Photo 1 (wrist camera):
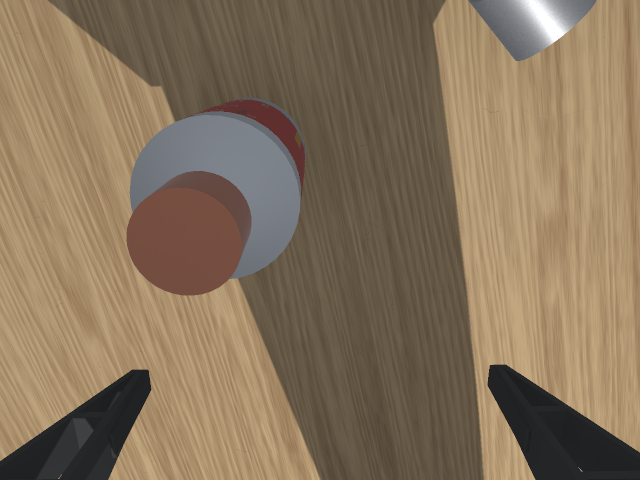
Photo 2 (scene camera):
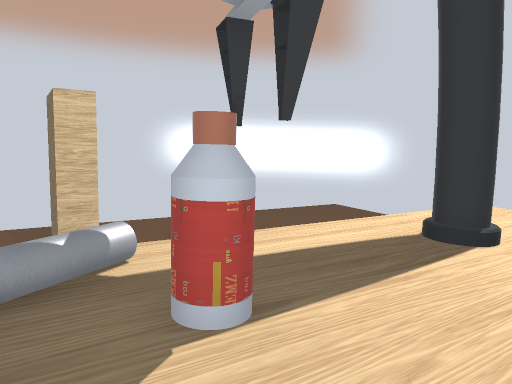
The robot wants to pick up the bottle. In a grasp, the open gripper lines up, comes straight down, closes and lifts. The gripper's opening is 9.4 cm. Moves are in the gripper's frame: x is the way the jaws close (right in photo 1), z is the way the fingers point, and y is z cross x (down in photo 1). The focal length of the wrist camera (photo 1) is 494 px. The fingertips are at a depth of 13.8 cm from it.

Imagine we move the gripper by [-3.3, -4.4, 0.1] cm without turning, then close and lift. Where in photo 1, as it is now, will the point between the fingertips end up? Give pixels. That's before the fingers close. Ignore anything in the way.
[186, 228]

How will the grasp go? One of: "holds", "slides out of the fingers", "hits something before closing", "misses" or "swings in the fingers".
holds

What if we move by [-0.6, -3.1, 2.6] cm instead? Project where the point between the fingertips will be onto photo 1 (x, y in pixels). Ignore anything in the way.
[298, 242]

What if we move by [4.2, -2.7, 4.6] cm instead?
[438, 231]
